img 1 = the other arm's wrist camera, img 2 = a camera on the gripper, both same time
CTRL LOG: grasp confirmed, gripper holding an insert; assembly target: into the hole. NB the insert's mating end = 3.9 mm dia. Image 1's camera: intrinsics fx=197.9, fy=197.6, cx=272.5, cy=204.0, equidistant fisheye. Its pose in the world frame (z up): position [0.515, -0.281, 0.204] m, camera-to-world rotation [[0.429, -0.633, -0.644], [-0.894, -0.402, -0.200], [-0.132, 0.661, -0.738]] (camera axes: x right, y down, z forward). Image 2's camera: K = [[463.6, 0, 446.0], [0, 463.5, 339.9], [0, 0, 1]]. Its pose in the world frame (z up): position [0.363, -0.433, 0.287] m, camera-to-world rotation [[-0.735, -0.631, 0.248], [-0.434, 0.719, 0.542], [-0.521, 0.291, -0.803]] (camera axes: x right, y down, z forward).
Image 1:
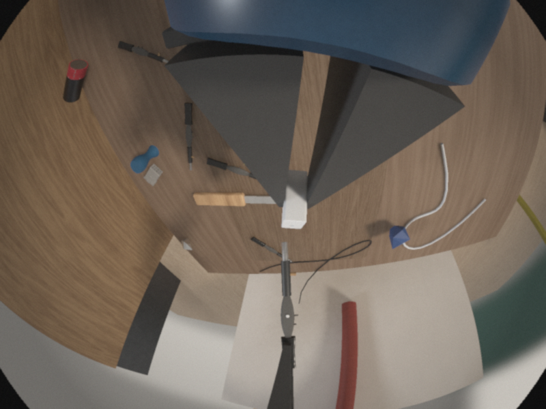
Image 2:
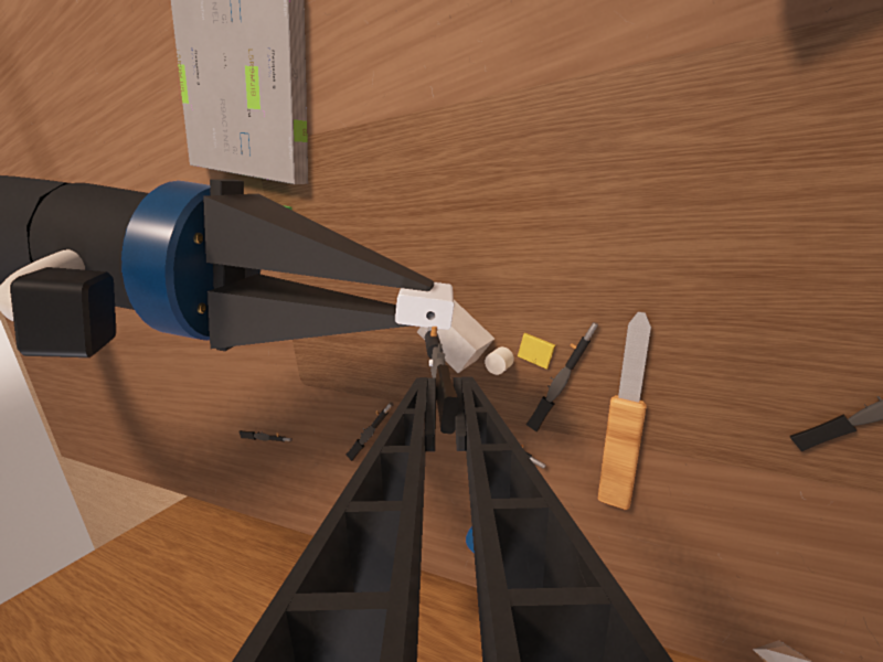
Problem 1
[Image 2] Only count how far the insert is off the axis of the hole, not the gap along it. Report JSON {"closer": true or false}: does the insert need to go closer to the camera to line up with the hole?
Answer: {"closer": true}
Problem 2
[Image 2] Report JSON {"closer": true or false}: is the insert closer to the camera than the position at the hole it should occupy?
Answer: {"closer": false}
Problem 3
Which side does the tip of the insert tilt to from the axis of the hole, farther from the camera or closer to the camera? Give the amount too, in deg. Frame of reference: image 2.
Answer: Farther, 6 degrees
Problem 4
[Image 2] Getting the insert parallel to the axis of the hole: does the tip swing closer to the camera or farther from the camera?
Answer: Closer
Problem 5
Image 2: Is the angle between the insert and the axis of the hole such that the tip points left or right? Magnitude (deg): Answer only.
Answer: Left, 4 degrees
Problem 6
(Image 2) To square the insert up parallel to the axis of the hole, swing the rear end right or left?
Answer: Left
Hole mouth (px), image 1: x=290, y=225
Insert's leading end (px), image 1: x=284, y=242
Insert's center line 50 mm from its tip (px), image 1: x=287, y=316
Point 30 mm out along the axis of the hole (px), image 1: x=287, y=271
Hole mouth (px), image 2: x=430, y=315
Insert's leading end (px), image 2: x=430, y=330
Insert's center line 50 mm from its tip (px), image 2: x=437, y=364
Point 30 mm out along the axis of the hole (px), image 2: x=429, y=338
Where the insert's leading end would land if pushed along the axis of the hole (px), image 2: x=430, y=322
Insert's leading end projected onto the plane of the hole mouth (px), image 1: x=285, y=225
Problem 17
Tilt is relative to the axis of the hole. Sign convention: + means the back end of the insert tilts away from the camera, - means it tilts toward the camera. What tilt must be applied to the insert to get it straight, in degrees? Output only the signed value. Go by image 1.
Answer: -4
